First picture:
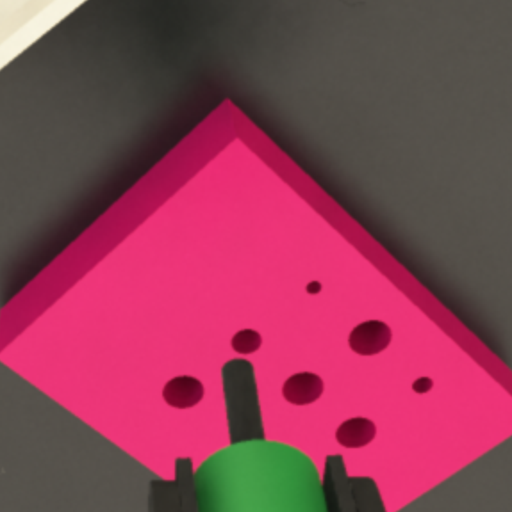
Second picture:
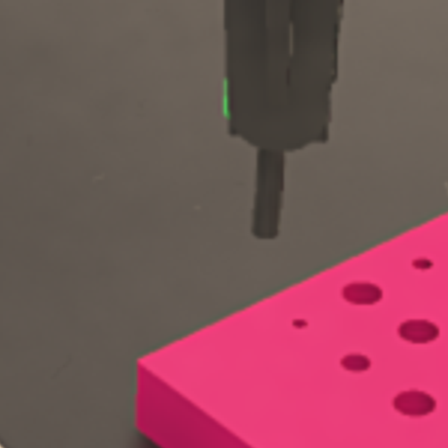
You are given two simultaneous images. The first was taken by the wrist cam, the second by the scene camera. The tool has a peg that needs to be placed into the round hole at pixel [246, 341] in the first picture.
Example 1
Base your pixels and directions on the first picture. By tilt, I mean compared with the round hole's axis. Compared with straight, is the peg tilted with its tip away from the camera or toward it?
It's tilted with its tip toward the camera.
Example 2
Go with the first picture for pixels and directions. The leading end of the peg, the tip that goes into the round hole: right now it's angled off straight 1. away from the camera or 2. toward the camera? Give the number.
2
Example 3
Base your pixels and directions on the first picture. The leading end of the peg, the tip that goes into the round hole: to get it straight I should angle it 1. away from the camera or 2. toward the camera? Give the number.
1
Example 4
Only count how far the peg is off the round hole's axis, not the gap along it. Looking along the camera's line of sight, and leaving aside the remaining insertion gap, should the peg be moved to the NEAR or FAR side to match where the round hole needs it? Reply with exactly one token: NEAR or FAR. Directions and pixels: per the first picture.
FAR
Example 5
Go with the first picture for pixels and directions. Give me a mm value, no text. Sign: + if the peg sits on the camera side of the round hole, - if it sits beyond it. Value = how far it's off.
15.6
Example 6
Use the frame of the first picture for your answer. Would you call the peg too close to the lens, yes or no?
Yes
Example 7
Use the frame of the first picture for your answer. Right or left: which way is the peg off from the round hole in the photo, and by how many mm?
Left, 2.0 mm
